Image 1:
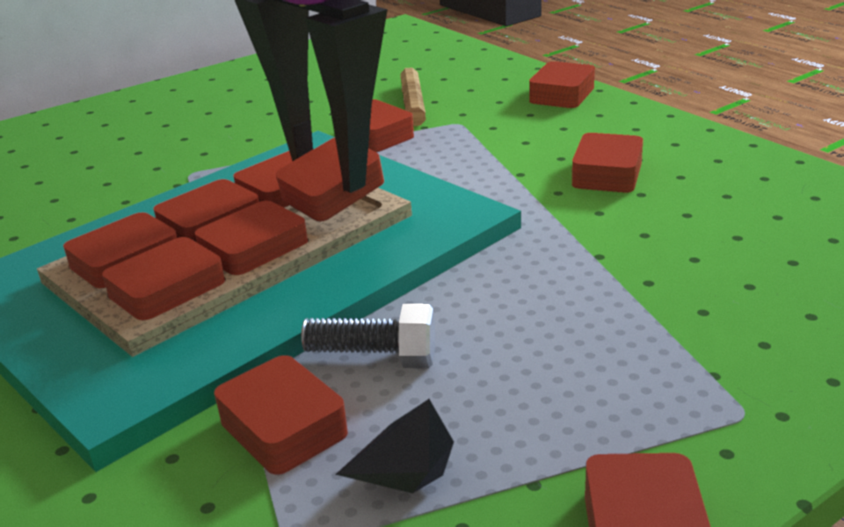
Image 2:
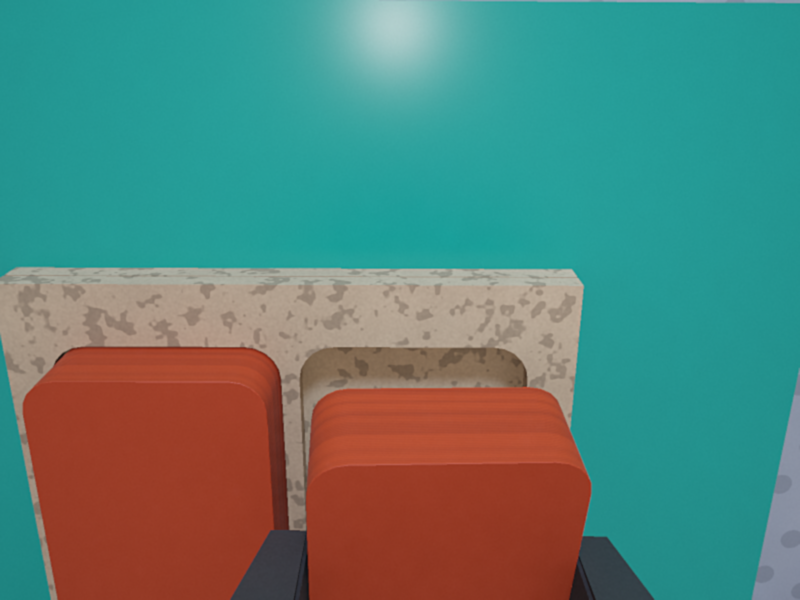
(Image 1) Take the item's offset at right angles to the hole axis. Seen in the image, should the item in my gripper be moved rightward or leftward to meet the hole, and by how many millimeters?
Leftward, 3.6 mm

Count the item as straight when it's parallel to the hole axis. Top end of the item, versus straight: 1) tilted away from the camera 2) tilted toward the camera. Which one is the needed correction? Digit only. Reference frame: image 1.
1

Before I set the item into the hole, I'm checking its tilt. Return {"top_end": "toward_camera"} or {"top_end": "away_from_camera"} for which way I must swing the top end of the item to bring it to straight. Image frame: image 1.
{"top_end": "away_from_camera"}

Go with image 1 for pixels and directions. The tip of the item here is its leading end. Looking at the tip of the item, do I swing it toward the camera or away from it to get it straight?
Toward

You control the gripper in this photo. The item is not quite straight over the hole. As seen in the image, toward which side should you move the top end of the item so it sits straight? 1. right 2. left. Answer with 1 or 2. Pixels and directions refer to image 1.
1

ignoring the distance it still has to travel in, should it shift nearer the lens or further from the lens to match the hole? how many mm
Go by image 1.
further from the lens, 1.6 mm
